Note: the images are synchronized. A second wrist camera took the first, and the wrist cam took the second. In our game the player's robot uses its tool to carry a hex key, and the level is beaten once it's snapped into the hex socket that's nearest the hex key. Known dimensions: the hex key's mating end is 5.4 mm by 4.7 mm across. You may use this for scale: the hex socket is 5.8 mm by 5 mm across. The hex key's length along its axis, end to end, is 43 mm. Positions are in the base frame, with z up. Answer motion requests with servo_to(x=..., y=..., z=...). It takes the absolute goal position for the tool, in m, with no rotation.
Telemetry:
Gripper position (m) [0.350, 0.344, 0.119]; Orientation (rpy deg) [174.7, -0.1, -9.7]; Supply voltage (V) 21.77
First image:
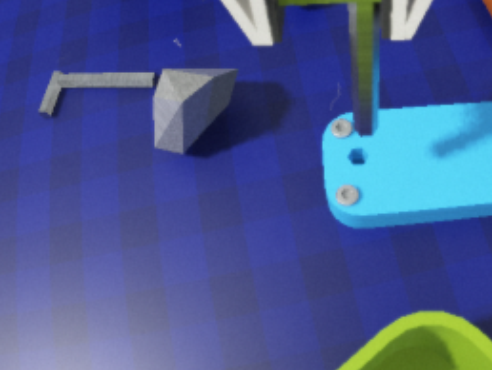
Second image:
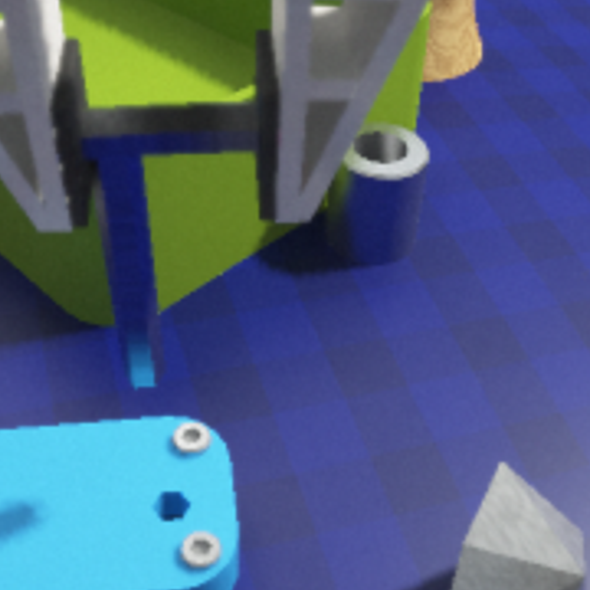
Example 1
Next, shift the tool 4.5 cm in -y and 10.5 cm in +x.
servo_to(x=0.455, y=0.299, z=0.119)
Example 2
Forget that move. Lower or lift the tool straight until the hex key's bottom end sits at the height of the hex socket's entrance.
servo_to(x=0.350, y=0.344, z=0.096)
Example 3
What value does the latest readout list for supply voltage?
21.77 V
